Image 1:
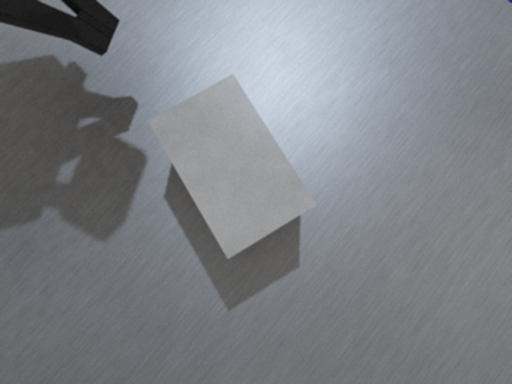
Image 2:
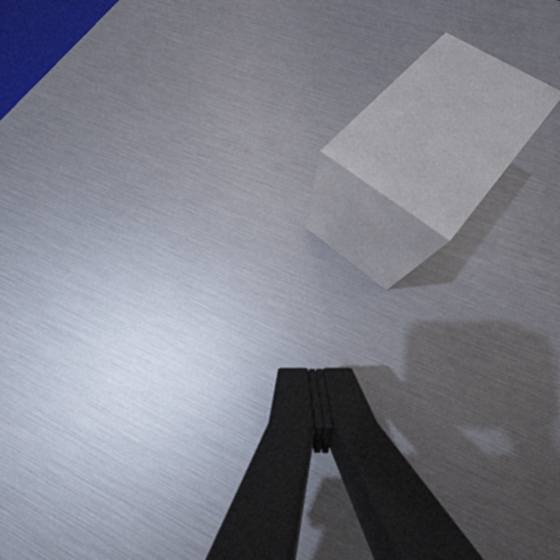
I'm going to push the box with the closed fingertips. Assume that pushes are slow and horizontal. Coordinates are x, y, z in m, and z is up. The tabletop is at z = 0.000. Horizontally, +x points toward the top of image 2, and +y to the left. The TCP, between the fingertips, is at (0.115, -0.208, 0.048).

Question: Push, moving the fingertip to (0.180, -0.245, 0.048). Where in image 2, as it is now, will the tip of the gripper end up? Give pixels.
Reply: (407, 191)

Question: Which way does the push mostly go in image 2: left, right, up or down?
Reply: up

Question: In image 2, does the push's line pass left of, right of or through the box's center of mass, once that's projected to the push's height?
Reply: Through it

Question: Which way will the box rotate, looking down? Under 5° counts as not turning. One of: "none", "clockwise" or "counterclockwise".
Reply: none

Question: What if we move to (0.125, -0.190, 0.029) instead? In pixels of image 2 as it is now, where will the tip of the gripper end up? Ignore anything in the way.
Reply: (260, 349)

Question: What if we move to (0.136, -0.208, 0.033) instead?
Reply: (307, 318)

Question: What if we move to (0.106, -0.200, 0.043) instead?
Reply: (288, 409)

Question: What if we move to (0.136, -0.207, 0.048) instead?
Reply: (311, 310)

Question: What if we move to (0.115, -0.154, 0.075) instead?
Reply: (67, 384)

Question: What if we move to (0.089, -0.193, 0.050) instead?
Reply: (264, 487)

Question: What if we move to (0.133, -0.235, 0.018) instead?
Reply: (370, 331)
